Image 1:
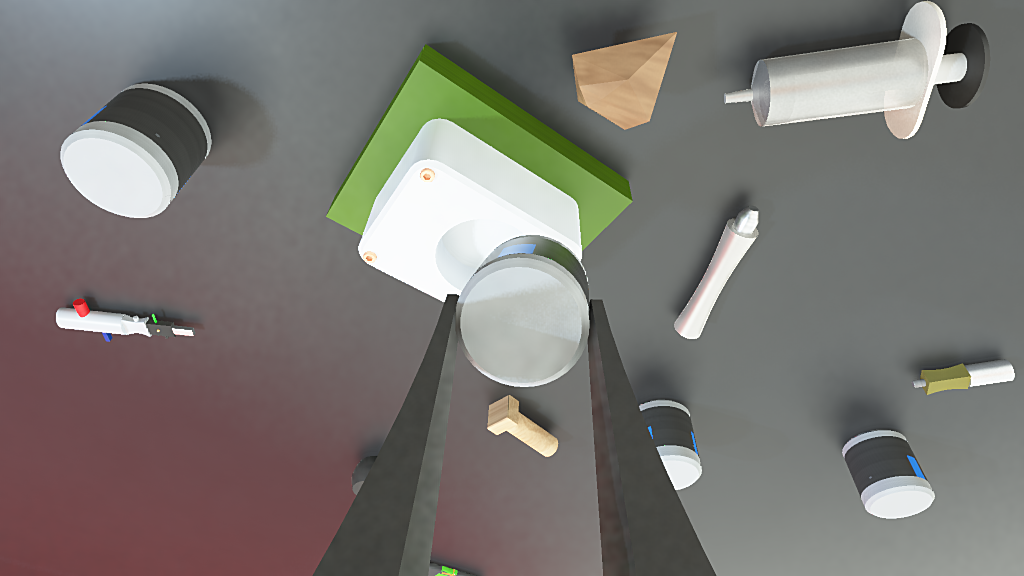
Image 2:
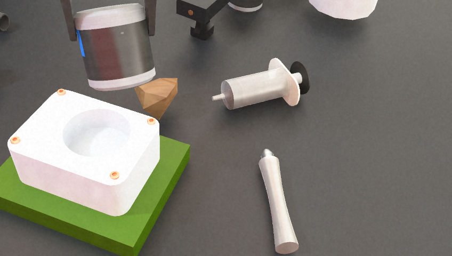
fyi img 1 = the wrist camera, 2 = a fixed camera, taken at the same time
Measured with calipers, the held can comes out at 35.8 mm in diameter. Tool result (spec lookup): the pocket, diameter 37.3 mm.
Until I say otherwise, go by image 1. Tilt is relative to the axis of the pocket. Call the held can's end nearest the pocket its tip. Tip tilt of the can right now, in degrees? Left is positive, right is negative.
-6°
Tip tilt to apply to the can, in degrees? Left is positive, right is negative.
+6°
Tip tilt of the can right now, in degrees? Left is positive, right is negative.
-6°
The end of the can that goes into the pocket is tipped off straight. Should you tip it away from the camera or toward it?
toward
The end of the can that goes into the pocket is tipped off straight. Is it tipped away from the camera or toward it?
away
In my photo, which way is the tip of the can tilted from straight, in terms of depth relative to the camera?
Away from the camera
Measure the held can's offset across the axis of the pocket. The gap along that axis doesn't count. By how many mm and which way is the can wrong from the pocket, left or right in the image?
16.8 mm right
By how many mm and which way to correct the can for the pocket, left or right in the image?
16.8 mm left
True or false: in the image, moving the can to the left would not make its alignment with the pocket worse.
True
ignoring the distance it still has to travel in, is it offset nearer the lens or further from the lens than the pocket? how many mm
nearer the lens, 10.7 mm
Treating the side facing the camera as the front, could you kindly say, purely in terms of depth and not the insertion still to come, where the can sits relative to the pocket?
In front of it
